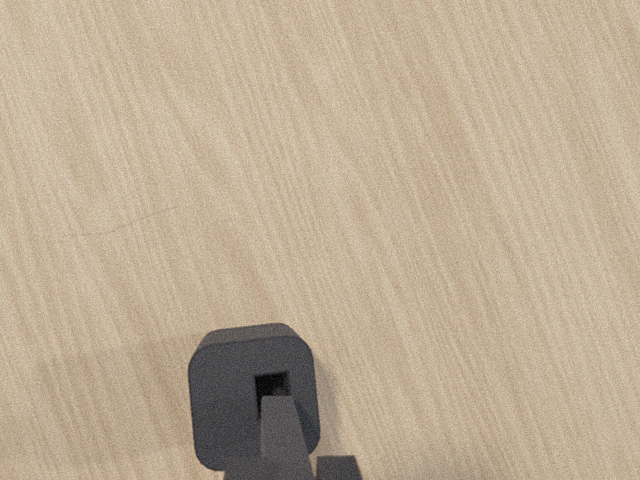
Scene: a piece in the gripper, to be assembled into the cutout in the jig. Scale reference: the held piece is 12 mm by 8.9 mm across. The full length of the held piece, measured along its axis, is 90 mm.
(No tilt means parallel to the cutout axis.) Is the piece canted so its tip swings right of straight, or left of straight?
Right

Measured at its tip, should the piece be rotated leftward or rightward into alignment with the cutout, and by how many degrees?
Leftward, 2°

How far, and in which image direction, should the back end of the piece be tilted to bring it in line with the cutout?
2° to the right

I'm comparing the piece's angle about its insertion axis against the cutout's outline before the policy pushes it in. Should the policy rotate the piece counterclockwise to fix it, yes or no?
Yes.

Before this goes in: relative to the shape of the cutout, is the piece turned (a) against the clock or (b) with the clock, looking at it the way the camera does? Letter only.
b

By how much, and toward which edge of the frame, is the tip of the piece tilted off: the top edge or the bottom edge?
2° toward the top edge

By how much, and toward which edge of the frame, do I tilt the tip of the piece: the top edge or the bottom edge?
2° toward the bottom edge

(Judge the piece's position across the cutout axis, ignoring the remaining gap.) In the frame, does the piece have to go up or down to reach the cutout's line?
It has to go up in the frame.

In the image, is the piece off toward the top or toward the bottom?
Bottom

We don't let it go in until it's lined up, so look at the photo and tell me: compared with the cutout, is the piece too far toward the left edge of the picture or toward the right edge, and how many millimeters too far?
Toward the right edge, 1 mm

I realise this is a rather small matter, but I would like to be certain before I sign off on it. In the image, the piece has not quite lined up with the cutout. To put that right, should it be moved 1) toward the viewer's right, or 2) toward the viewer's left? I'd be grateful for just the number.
2
